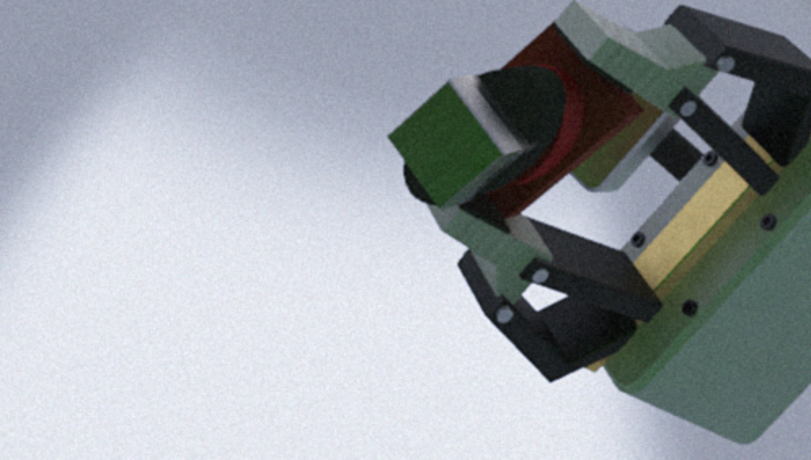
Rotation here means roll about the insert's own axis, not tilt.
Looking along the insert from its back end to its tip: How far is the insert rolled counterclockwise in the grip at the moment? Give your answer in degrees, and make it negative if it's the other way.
10
